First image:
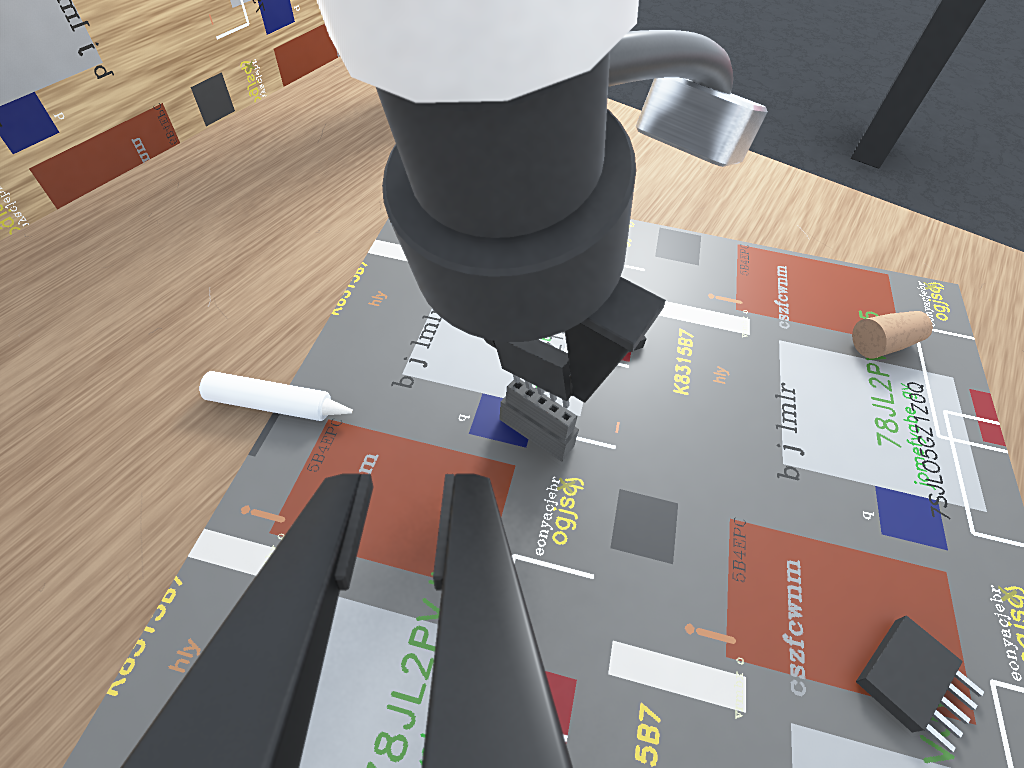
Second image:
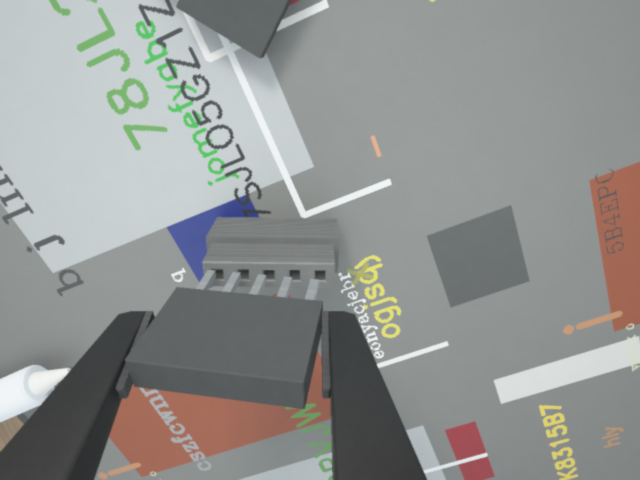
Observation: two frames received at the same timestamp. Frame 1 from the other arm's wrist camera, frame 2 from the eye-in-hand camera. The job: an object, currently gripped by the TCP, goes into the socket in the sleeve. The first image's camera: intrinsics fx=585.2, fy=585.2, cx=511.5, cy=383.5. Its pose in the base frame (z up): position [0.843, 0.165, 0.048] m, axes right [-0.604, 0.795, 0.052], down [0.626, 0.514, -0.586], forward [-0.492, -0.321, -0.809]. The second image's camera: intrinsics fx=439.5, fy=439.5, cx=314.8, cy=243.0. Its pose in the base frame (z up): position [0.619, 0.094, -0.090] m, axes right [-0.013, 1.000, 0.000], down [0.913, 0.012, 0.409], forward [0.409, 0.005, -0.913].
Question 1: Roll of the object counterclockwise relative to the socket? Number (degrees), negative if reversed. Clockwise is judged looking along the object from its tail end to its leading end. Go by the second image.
0.8
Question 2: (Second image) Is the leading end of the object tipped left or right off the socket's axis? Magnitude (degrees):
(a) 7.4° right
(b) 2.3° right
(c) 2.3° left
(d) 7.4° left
a
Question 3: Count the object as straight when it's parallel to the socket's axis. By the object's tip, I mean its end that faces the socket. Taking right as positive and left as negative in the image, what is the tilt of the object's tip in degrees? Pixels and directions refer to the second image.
7.4°
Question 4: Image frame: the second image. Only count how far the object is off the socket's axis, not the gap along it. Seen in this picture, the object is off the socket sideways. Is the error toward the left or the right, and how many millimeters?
Toward the left, 1.8 mm
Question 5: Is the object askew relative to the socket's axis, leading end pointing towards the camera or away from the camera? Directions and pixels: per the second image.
Towards
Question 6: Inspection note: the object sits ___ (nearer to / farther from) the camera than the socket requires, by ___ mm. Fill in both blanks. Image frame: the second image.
Nearer to, 0.9 mm
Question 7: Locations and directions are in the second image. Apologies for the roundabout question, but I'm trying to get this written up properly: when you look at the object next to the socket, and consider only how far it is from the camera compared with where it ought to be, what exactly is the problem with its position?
It's too close to the camera
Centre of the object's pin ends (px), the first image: (541, 393)
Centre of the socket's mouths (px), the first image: (541, 400)
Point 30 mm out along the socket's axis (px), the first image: (547, 366)
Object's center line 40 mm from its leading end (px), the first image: (532, 346)
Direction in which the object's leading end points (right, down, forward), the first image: [0.15, 0.58, 0.80]
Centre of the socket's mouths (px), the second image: (269, 275)
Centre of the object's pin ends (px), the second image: (262, 277)
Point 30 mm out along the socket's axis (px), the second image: (257, 332)
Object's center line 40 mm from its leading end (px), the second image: (215, 380)
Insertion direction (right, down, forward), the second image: [0.00, -0.41, 0.91]
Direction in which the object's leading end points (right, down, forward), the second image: [0.16, -0.52, 0.84]
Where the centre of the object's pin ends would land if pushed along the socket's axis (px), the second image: (263, 271)
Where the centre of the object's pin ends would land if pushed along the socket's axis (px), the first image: (540, 397)
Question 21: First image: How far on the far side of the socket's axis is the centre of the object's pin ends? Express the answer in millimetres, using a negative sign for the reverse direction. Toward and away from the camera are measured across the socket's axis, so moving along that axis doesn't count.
1.9
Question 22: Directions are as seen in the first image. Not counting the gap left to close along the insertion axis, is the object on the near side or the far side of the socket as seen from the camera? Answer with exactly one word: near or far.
far
